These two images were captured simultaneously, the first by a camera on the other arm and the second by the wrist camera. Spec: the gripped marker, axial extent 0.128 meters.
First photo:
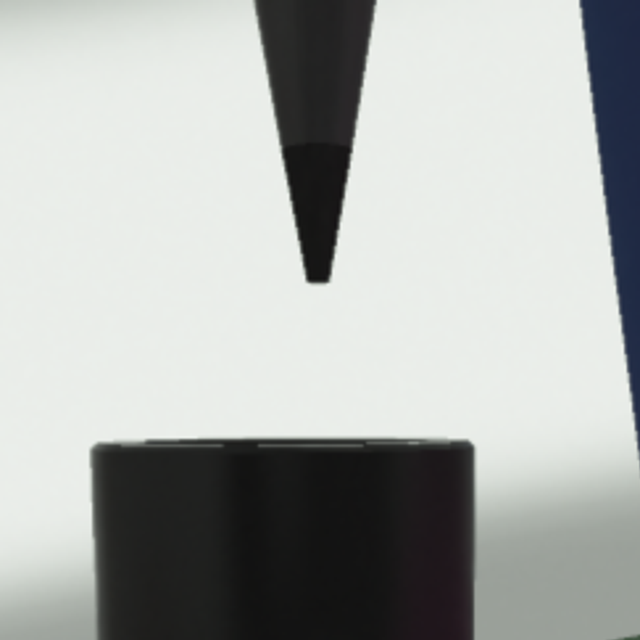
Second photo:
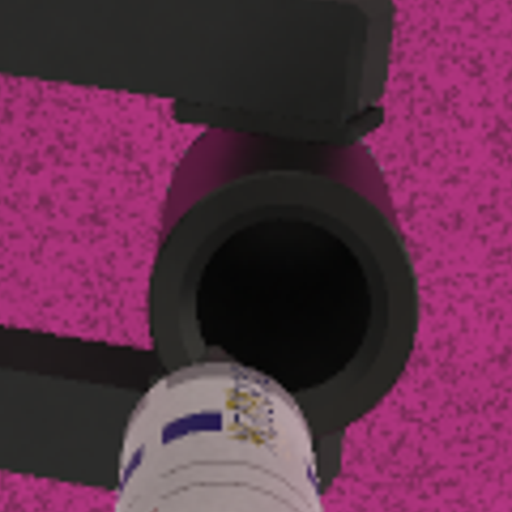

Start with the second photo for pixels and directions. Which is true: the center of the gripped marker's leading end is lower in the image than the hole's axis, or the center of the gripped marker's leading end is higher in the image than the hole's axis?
lower

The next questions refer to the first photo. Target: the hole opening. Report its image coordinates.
[283, 441]

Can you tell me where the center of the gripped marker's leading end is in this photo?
[318, 282]

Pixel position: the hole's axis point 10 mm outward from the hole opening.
[281, 293]

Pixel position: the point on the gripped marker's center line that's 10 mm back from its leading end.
[316, 119]

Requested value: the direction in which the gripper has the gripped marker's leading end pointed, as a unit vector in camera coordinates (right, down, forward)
[0.01, 0.99, 0.15]

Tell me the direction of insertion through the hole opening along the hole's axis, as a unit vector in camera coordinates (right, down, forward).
[0.01, 0.99, 0.17]

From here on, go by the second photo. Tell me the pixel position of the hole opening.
[283, 311]

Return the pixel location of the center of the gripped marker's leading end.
[215, 354]

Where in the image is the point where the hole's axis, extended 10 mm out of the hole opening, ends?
[285, 336]

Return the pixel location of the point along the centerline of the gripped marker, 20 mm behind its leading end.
[216, 412]

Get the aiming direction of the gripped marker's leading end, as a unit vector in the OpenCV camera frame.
[-0.05, -0.42, 0.90]

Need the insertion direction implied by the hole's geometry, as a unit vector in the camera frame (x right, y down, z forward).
[-0.03, -0.42, 0.91]

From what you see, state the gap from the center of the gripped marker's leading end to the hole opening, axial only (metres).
0.010

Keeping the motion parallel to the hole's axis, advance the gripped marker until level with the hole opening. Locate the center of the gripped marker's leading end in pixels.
[217, 328]

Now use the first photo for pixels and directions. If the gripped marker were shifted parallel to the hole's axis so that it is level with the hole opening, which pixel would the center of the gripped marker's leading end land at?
[319, 442]

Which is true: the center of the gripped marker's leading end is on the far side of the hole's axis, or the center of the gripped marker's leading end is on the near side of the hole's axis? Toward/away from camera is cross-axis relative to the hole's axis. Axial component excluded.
near side

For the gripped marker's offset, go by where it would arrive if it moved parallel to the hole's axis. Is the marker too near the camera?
Yes

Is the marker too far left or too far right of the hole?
right

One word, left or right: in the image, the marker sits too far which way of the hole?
right
